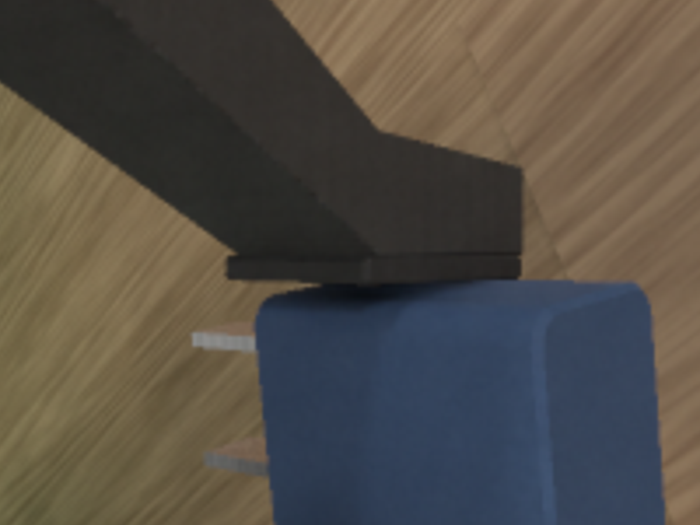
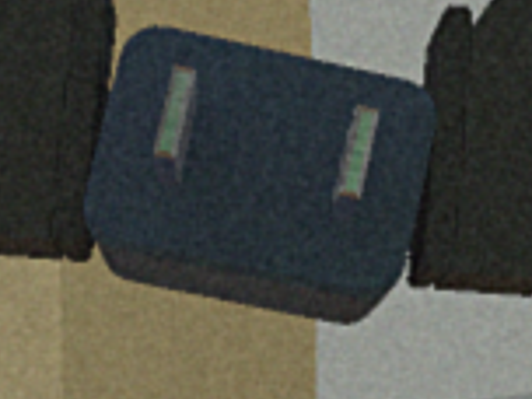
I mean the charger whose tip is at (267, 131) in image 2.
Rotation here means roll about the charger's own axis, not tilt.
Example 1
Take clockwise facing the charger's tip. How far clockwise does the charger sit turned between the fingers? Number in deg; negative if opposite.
7
